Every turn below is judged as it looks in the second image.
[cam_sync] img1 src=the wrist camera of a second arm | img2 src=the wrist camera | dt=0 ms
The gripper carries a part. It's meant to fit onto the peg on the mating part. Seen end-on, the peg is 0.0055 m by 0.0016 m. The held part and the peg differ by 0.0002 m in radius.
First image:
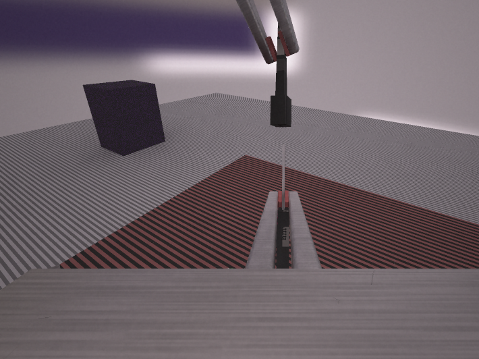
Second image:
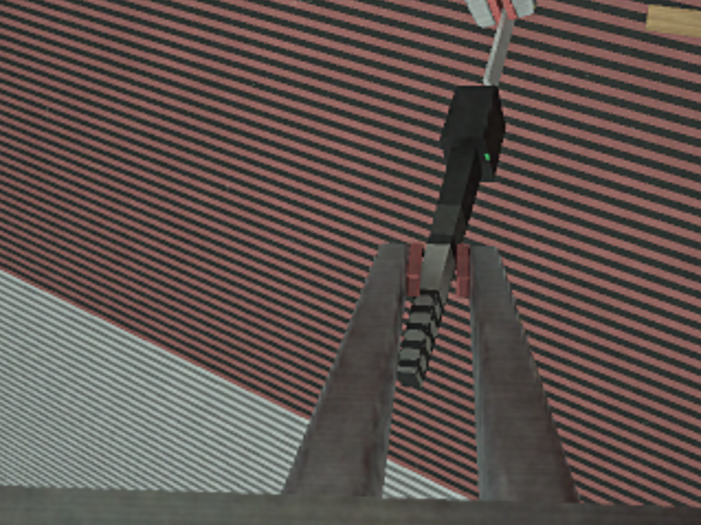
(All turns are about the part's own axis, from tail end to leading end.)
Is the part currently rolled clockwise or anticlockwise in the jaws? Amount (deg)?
13° anticlockwise
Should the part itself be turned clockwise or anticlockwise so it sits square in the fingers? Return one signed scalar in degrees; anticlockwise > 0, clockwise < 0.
-13
